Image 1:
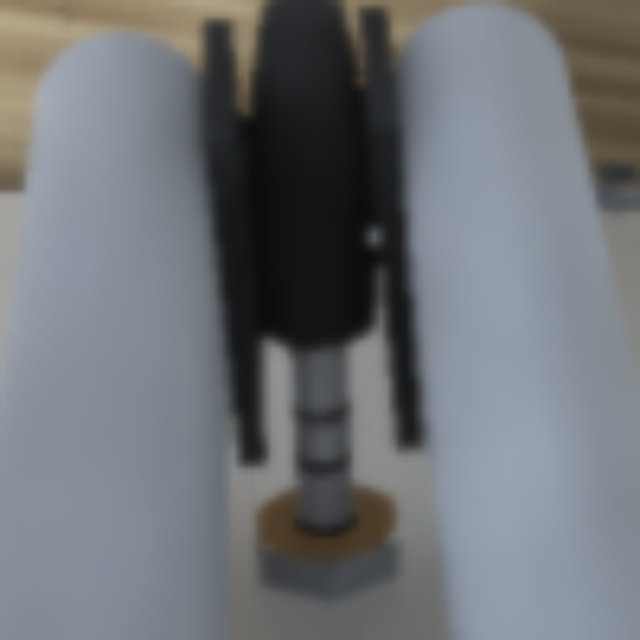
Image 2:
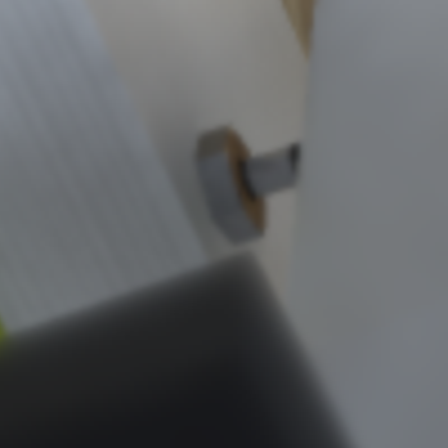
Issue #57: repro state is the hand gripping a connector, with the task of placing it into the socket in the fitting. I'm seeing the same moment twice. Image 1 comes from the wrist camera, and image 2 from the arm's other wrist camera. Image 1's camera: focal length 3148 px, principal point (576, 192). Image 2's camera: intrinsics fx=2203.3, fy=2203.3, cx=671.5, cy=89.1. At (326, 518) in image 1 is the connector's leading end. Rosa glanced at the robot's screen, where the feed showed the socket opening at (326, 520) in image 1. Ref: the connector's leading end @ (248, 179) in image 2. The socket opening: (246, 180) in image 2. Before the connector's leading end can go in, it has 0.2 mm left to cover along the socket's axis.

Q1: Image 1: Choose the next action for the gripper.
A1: It's lined up and straight, so push it straight in.
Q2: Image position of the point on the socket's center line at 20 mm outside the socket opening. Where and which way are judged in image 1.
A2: (312, 233)
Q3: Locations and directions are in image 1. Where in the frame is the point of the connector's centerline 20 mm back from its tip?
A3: (312, 231)
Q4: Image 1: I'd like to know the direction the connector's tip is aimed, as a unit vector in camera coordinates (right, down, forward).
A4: [0.00, 0.89, 0.46]
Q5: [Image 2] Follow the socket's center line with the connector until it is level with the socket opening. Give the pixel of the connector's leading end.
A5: (246, 180)
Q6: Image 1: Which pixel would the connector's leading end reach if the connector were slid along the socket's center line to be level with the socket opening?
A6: (326, 520)
